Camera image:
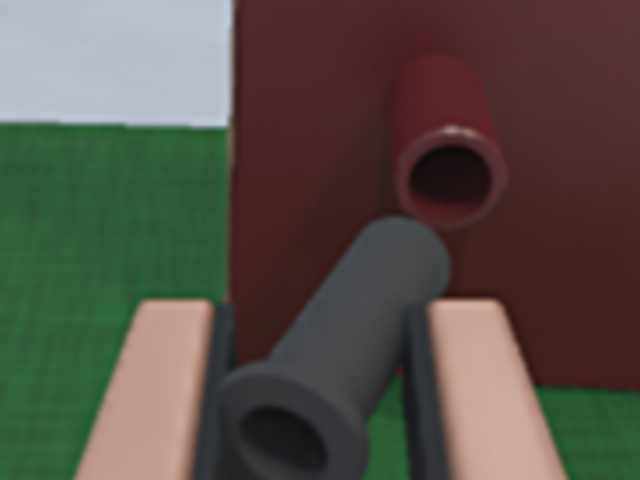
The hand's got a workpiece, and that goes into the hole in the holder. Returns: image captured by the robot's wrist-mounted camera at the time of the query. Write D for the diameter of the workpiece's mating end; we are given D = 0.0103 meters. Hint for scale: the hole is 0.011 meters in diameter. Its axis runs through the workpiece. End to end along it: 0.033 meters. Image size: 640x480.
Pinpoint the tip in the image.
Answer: (401, 262)
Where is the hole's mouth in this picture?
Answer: (449, 182)
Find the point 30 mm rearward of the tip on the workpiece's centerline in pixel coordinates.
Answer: (295, 426)
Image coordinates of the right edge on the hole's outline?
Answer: (492, 176)
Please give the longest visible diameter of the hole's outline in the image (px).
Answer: 86 px
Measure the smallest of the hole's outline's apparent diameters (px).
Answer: 76 px
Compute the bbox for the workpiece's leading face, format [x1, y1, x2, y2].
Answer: [355, 217, 449, 306]
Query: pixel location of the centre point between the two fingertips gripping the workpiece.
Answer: (320, 351)
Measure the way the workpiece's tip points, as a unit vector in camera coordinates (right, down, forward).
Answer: [0.35, -0.51, 0.79]
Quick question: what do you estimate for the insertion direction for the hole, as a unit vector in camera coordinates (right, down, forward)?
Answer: [0.02, -0.55, 0.83]
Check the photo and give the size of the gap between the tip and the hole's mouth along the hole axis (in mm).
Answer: 31.4 mm
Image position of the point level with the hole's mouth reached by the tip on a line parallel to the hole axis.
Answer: (390, 140)
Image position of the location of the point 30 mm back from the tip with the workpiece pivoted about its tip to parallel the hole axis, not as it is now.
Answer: (418, 443)
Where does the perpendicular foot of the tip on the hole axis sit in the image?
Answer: (473, 311)
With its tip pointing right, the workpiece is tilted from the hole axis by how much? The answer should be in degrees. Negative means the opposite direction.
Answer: 19
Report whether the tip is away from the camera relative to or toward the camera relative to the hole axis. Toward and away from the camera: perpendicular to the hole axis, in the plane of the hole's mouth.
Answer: Toward
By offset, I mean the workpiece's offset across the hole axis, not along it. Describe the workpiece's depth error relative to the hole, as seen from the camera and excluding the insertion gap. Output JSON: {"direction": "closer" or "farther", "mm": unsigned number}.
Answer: {"direction": "closer", "mm": 7.1}
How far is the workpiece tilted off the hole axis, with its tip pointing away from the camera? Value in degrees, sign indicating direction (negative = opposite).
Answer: 4
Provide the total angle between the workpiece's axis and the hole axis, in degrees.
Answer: 20°
